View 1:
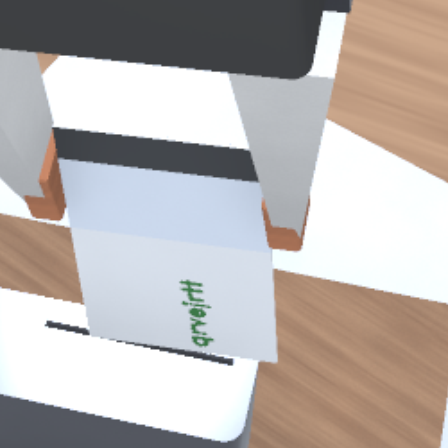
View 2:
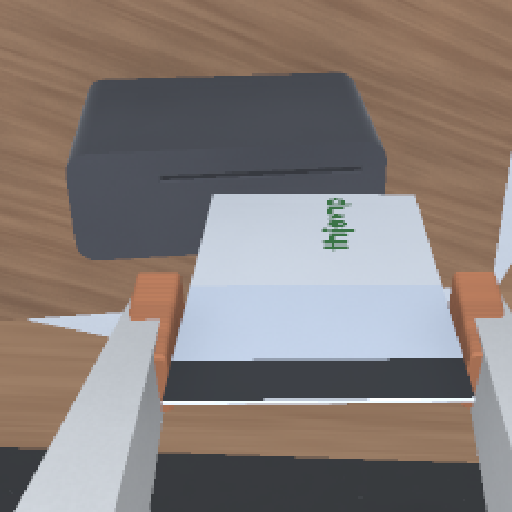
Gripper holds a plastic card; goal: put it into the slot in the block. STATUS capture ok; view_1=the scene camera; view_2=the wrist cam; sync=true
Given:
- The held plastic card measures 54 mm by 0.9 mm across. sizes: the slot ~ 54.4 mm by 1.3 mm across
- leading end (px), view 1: (182, 348)
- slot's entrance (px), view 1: (139, 342)
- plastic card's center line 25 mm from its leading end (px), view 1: (176, 293)
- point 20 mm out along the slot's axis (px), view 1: (139, 306)
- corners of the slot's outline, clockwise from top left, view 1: (51, 322), (228, 359), (227, 363), (50, 326)
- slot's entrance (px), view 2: (262, 174)
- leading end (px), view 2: (314, 195)
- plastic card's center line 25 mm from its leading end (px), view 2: (315, 238)
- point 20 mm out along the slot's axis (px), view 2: (268, 212)
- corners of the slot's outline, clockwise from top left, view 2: (164, 176), (357, 167), (356, 171), (165, 180)
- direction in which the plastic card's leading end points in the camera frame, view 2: [-0.05, -0.39, 0.92]
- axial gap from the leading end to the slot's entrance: 7 mm
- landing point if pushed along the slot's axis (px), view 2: (311, 181)
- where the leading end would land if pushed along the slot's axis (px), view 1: (182, 361)
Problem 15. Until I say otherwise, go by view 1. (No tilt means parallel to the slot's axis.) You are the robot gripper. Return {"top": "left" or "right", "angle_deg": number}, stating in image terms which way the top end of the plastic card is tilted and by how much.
{"top": "left", "angle_deg": 5}
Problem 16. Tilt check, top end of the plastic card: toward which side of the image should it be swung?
Right
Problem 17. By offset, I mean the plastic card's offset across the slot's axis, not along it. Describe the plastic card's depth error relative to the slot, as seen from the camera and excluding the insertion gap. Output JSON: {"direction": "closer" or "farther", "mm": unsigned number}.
{"direction": "closer", "mm": 6}
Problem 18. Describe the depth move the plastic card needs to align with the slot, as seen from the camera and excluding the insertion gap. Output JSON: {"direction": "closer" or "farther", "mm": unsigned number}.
{"direction": "farther", "mm": 6}
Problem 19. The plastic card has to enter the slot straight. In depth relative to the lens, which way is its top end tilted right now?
Away from the lens
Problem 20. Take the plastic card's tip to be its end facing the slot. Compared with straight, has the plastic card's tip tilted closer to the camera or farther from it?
Closer to the camera.
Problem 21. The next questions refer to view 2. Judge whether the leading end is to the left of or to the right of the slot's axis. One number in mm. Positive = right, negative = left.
13
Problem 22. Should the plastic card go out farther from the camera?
No
